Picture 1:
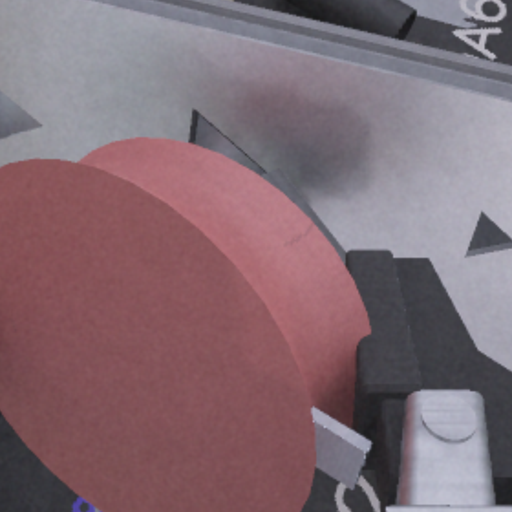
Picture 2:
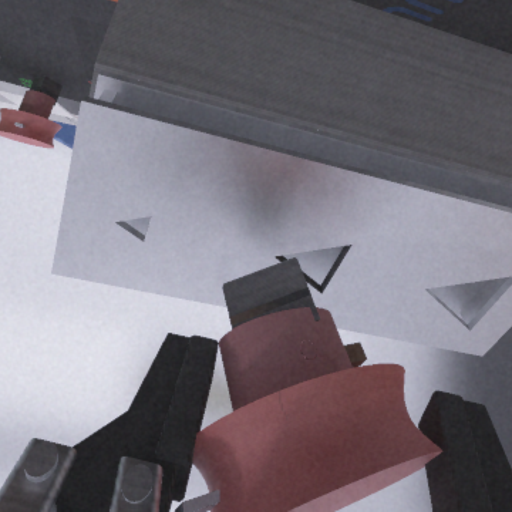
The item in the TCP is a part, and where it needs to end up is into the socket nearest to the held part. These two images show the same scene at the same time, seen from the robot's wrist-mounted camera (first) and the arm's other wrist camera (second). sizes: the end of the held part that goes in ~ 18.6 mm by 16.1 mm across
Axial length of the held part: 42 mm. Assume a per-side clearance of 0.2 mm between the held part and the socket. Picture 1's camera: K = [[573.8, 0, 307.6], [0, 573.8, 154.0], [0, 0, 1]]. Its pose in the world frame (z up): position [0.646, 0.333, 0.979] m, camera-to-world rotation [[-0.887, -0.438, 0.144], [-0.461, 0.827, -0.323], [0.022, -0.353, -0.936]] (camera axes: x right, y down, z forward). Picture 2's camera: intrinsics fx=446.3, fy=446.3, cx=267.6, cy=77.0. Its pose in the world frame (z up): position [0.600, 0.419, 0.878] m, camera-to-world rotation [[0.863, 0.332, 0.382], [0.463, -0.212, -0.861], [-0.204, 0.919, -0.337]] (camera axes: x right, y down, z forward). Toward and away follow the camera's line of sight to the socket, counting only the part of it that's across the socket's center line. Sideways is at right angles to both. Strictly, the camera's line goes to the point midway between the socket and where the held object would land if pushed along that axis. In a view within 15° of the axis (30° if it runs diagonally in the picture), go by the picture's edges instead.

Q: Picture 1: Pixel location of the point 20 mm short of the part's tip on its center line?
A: (225, 275)
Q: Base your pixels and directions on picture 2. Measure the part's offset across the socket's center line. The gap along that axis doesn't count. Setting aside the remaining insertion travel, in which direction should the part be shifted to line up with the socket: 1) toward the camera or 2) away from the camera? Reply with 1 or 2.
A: 2
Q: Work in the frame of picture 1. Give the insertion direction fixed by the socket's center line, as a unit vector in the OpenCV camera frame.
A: [0.15, -0.36, 0.92]
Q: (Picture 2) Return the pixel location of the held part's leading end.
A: (262, 279)
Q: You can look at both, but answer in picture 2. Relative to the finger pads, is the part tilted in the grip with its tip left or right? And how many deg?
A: 27° left
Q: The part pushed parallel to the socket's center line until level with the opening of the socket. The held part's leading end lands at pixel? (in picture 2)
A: (261, 247)
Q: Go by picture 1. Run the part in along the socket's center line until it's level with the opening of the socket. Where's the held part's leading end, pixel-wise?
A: (304, 205)
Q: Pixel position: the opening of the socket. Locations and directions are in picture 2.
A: (316, 265)
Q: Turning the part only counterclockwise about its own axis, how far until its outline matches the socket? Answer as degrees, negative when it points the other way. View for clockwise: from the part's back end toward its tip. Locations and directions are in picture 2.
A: 2
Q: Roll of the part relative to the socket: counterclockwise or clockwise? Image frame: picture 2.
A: clockwise
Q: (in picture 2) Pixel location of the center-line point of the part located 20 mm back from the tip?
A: (289, 369)
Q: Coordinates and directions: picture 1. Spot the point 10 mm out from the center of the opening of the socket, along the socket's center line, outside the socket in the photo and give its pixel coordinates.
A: (200, 194)
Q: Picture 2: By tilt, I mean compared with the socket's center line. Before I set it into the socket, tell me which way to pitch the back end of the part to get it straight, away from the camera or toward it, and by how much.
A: Toward the camera by 13°
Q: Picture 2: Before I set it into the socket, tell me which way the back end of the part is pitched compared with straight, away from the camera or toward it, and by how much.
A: Away from the camera by 13°
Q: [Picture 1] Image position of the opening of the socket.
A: (218, 170)
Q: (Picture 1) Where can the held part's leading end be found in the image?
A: (295, 231)
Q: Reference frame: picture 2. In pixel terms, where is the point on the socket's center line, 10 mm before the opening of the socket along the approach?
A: (320, 299)
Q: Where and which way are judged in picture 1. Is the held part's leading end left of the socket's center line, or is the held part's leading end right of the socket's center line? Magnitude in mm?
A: 16.5 mm right
